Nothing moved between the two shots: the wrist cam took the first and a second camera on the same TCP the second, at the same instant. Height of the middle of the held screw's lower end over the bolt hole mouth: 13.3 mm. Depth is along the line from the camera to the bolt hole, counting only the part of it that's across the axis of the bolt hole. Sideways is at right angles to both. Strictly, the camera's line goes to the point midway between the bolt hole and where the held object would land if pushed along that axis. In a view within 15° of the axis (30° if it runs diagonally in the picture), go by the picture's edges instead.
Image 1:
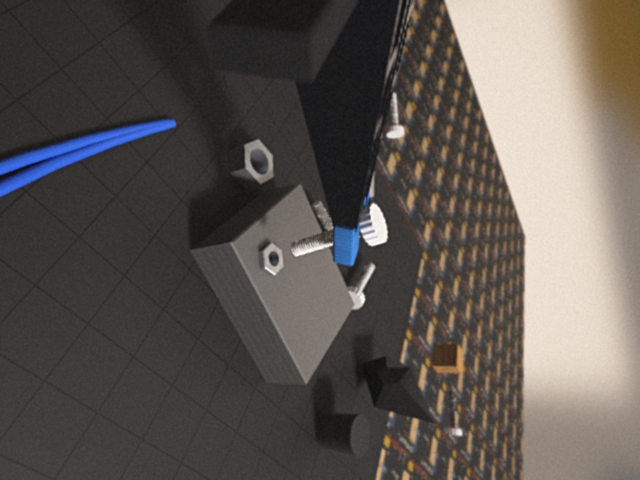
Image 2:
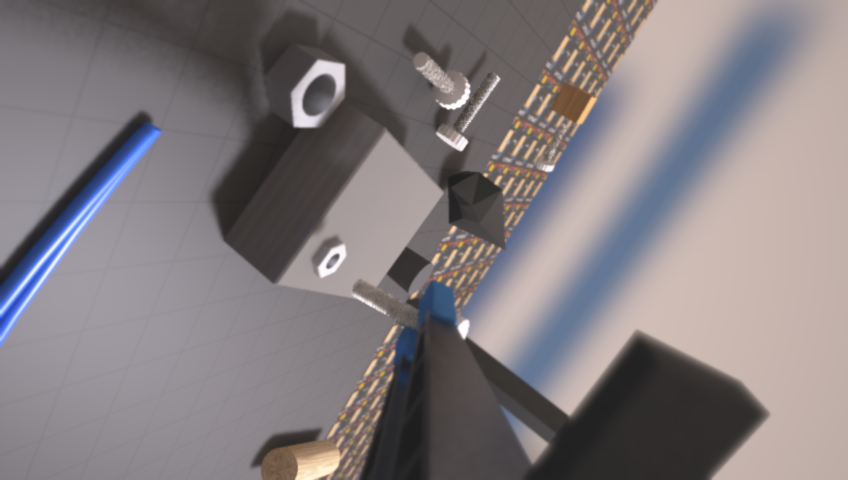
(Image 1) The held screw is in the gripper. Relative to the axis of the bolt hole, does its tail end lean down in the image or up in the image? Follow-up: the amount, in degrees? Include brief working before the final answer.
Tip at (294, 249)
30 mm back along its center line: (363, 227)
If it were straight, that would be at (361, 237)
The difference has a component of 10.3 px up in the image
At about 2.81 px/mm, that's 10.3 / 2.81 = 3.7 mm
Its tail end leans asin(3.7 / 30) = 7° that way, so its tip points down in the image
So: 7° up

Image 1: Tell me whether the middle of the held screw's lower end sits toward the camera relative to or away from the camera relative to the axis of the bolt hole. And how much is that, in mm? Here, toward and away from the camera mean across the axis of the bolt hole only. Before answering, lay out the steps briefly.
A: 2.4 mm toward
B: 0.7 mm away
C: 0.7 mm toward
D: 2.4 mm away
Image 1: tip at (294, 249), bolt hole at (273, 258)
Image 2: tip at (356, 287), bolt hole at (332, 261)
Let g be the gap along the axis, d the offset away from image 1's camera, and s the offset downward in image 1
s ≈ -2.5 mm
In image 1 it looks 8.6 mm out along the axis: 0.76 g + 0.65 d + 0.01 s = 8.6
In image 2 it looks 1.6 mm across the axis (down is positive): -0.96 d + 0.29 s = 1.6
Solving: g = 13.4 mm, d = -2.4 mm
So: A

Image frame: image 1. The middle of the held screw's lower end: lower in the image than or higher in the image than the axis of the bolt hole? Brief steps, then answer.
Tip at (294, 249), bolt hole at (273, 258)
Gap along the axis ≈ 13.3 mm
Pushed straight in, it lands at (269, 253)
Its miss has a component of 6.0 px up in the image
Scale that way ≈ 2.44 px/mm
Offset = 6.0 / 2.44 = 2.5 mm
So: higher

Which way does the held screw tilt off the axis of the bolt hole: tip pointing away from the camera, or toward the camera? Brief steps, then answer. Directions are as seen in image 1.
If it were straight, the held screw would be seen about 52° from end-on
It's seen about 60° from end-on
Its tail end leans 60 - 52 = 8° away from the camera, so its tip points toward the camera
So: toward
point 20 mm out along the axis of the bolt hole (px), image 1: (313, 252)
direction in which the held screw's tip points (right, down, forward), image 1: [-0.85, 0.27, 0.45]
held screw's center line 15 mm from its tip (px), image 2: (396, 309)
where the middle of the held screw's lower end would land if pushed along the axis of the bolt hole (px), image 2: (326, 262)

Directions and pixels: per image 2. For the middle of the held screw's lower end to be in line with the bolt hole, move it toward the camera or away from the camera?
away

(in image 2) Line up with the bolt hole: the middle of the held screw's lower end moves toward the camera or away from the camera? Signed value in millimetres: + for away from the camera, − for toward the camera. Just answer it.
3.0

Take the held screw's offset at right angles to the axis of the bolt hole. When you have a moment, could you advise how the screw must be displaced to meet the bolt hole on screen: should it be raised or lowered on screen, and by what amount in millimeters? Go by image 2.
Raised, 1.6 mm

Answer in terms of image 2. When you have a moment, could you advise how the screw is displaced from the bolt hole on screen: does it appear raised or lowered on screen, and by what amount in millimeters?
Lowered, 1.6 mm
